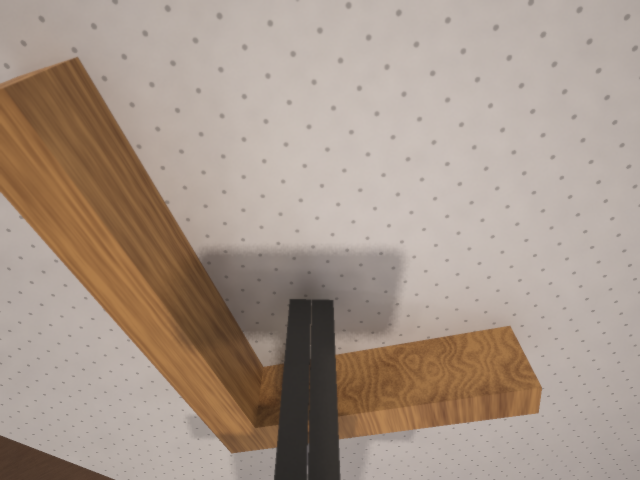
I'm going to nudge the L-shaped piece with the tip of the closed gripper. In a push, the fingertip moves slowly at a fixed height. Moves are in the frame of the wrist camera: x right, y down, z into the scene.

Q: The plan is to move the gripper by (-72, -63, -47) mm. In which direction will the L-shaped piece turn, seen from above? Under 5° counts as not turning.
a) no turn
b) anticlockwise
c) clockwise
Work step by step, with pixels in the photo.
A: The push goes from (311, 318) to (14, 100).
In the photo, it goes mostly left.
The center of mass is at (274, 344). Projected to the push's height, it's at (275, 332).
The push's line passes above the center of mass.
Pushing left, above the center of mass, turns it counterclockwise.
Answer: b

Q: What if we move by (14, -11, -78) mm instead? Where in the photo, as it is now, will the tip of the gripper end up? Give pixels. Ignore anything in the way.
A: (386, 347)
